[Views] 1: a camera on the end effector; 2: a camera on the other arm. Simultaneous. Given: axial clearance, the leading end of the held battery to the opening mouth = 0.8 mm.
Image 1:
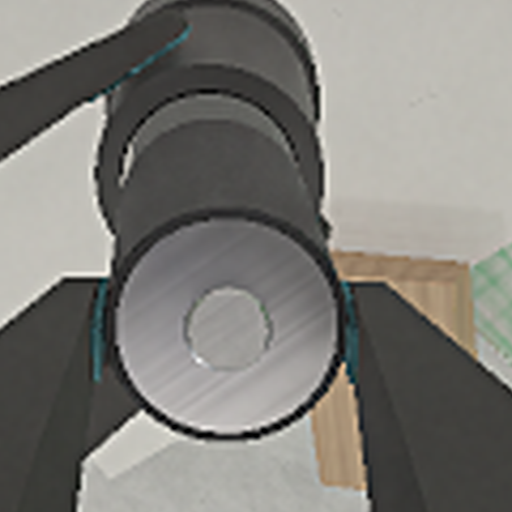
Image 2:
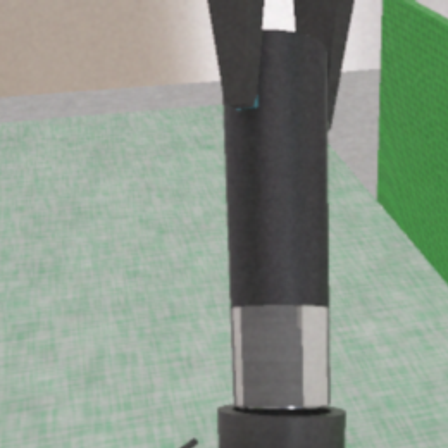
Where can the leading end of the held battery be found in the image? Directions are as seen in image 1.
[210, 180]
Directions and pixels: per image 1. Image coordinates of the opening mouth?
[210, 179]
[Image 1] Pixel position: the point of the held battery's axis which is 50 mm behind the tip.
[221, 274]
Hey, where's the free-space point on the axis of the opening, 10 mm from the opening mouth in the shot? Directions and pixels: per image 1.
[209, 199]
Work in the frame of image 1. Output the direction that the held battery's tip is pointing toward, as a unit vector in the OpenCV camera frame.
[-0.12, -0.32, 0.94]
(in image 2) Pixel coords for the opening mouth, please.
[282, 409]
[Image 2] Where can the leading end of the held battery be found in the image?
[282, 405]
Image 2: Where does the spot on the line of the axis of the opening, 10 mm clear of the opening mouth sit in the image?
[282, 362]
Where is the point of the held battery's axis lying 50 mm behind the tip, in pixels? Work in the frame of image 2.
[276, 158]
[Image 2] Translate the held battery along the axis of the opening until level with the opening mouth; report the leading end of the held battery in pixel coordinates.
[282, 409]
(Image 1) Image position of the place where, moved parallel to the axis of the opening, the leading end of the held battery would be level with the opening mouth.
[210, 179]
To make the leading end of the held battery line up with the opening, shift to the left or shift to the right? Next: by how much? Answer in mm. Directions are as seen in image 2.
0 mm
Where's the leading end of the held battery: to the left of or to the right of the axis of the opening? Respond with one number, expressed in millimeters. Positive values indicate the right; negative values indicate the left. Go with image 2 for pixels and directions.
0
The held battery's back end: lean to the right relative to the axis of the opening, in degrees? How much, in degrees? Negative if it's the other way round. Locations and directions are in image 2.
-2
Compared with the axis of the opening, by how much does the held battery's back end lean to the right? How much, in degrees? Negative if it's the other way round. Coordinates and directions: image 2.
-2
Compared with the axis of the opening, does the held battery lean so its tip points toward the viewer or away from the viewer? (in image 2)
Toward
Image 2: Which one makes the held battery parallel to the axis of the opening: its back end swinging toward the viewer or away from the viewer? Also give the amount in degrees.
Toward, 4°
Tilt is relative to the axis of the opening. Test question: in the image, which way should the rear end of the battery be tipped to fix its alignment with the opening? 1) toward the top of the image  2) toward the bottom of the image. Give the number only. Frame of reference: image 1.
2
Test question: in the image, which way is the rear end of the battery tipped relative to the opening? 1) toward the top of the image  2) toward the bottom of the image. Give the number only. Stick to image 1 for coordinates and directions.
1
